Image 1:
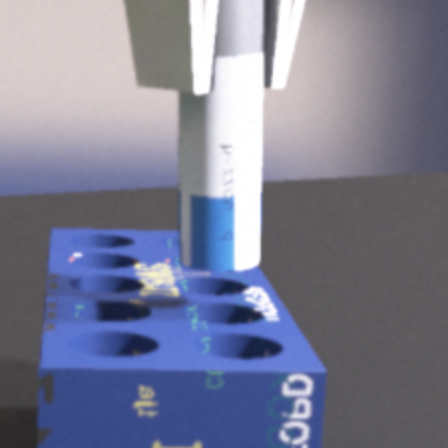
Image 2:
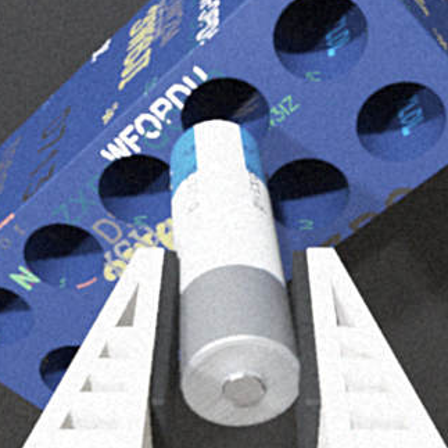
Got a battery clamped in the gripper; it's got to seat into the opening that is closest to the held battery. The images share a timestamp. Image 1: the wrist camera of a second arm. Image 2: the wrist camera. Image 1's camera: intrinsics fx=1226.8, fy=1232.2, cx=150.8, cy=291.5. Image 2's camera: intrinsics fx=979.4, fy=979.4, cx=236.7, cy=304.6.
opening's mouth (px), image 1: (223, 313)
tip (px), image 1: (218, 260)
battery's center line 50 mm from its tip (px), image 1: (219, 37)
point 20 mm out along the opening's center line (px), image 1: (228, 226)
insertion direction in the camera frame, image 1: [-0.04, 0.97, 0.24]
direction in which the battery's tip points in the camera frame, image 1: [0.01, 0.95, 0.30]
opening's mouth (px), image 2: (225, 118)
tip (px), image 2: (215, 161)
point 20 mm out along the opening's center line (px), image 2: (224, 168)
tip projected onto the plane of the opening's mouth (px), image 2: (216, 133)
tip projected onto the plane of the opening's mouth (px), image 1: (216, 308)

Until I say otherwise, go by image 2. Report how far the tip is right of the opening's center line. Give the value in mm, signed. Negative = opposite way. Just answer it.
-2

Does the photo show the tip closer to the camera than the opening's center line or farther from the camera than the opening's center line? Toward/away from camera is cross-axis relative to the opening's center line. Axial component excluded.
farther

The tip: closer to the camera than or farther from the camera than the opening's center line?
farther

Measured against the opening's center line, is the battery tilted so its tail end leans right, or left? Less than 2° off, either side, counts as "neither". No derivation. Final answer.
right

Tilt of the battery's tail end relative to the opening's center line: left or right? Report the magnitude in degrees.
right, 4.5°

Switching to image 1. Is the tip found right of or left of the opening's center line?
left
